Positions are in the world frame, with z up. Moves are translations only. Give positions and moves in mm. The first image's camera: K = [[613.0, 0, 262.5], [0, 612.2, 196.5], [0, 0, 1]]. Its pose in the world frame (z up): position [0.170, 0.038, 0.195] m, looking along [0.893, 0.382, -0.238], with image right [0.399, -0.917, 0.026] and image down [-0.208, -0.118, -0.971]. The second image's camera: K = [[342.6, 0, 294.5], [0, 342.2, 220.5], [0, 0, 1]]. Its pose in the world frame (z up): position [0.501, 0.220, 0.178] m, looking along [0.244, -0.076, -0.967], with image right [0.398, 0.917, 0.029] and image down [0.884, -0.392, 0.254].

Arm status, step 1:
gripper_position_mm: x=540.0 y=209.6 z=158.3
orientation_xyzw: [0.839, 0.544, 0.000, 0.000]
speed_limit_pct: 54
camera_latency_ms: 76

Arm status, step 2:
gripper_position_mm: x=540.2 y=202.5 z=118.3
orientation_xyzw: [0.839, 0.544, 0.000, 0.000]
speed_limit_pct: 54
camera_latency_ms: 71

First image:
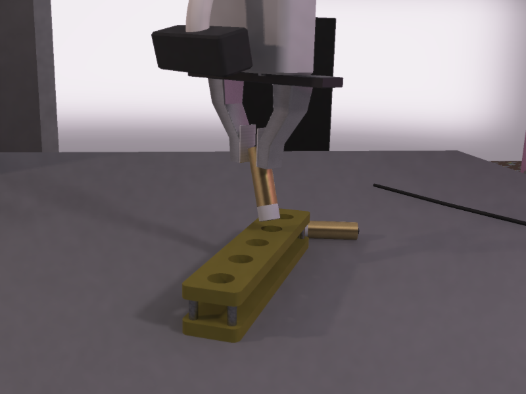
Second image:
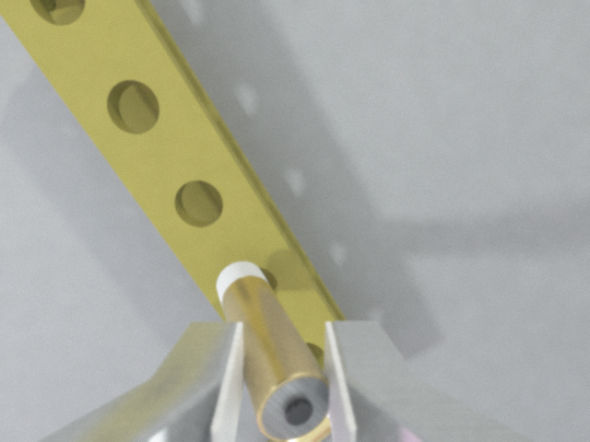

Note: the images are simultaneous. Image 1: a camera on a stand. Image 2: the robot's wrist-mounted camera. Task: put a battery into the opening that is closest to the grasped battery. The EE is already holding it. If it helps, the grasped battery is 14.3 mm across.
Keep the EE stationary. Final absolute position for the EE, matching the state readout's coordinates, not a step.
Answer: x=540.2 y=202.5 z=118.3
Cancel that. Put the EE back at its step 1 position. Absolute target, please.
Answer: x=540.0 y=209.6 z=158.3
